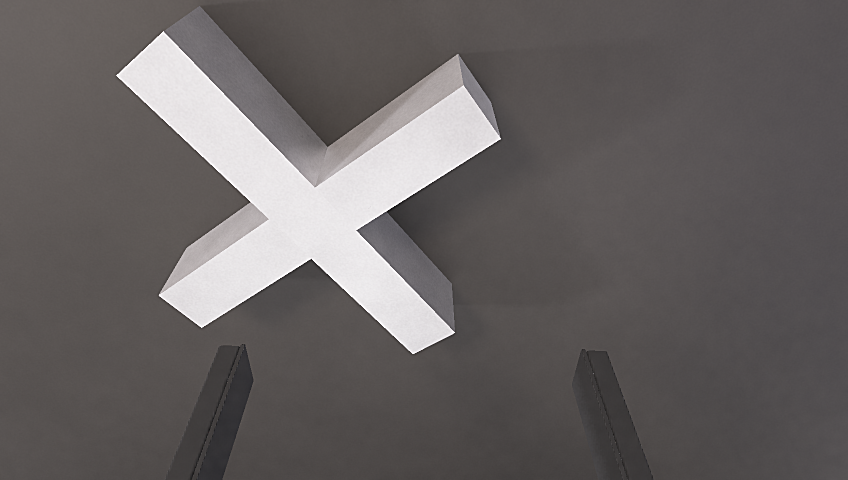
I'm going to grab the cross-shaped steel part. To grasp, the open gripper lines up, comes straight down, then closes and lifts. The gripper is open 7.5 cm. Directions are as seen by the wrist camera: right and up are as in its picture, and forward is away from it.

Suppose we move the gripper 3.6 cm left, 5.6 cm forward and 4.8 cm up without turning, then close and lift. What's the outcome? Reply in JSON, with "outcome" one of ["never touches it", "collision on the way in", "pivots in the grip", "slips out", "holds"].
{"outcome": "holds"}

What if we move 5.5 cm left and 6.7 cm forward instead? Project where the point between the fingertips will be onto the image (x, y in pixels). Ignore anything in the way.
(261, 321)

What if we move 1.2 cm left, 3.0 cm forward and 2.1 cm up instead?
(374, 268)
